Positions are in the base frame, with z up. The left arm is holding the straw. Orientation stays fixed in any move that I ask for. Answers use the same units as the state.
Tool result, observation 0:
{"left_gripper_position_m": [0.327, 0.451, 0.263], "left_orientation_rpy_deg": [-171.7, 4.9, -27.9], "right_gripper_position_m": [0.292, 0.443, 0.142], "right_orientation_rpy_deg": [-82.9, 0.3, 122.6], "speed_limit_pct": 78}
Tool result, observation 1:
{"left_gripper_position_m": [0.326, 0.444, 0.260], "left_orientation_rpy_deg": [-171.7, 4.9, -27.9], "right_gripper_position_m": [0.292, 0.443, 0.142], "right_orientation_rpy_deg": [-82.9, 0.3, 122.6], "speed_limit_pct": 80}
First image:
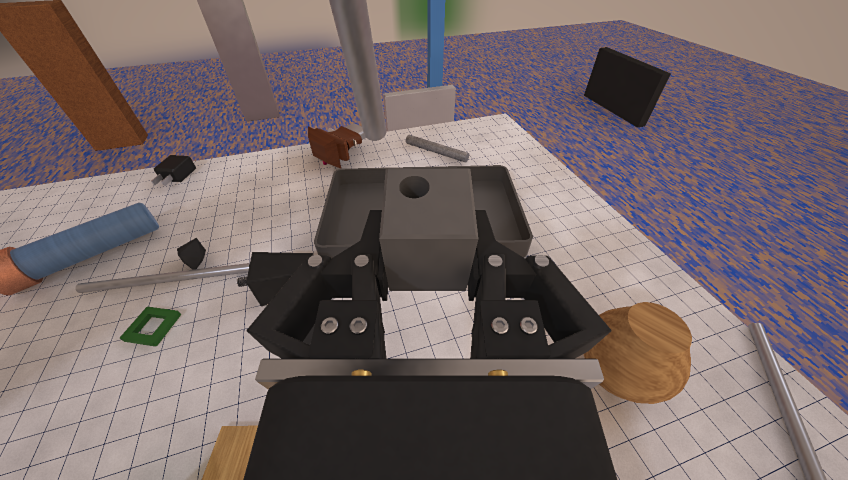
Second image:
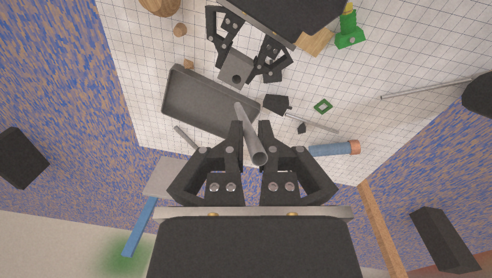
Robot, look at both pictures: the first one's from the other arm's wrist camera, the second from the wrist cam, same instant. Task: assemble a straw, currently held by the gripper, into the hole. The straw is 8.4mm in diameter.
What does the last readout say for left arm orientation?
[-171.7, 4.9, -27.9]
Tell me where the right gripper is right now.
[0.292, 0.443, 0.142]
